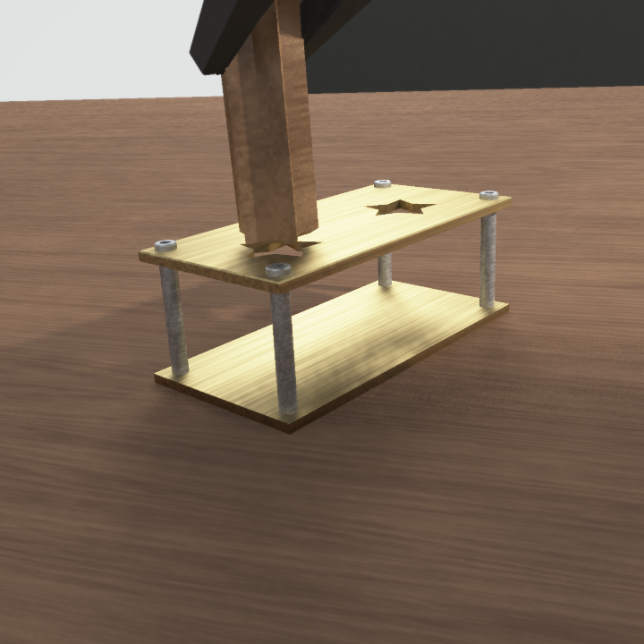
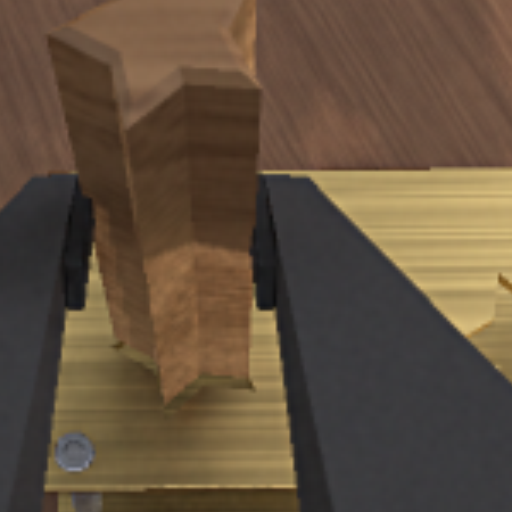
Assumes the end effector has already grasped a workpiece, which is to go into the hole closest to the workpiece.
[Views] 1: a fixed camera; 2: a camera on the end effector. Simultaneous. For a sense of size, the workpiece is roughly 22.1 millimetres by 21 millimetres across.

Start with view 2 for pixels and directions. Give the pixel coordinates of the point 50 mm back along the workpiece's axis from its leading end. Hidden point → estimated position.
(177, 204)
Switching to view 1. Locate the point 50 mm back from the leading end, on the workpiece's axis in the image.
(257, 43)
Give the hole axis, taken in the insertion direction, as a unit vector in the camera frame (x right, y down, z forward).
[0.05, 0.94, 0.34]
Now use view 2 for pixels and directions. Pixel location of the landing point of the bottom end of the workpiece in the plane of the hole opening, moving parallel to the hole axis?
(188, 344)
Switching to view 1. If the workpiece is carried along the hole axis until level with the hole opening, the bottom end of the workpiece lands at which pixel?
(278, 246)
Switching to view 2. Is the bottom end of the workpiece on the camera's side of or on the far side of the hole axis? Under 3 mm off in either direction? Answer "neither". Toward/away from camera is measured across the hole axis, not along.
neither
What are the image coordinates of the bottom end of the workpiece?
(188, 339)
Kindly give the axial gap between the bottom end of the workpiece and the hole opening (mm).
3 mm
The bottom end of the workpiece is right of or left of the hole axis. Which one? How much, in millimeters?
0 mm
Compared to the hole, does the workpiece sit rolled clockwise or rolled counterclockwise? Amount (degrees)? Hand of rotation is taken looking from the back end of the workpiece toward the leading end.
Clockwise, 1°
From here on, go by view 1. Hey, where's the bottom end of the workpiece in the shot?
(277, 237)
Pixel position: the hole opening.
(279, 246)
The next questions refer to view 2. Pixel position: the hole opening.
(190, 346)
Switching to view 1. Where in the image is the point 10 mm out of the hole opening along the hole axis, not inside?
(276, 210)
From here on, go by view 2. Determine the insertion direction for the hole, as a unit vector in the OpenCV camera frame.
[0.00, 0.43, 0.90]
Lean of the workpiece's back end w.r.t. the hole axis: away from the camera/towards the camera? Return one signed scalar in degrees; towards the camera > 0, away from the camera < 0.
0
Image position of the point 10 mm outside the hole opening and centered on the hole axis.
(191, 324)
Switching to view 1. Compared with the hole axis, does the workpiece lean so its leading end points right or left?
Right
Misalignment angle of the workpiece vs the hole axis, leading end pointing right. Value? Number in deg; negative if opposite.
2
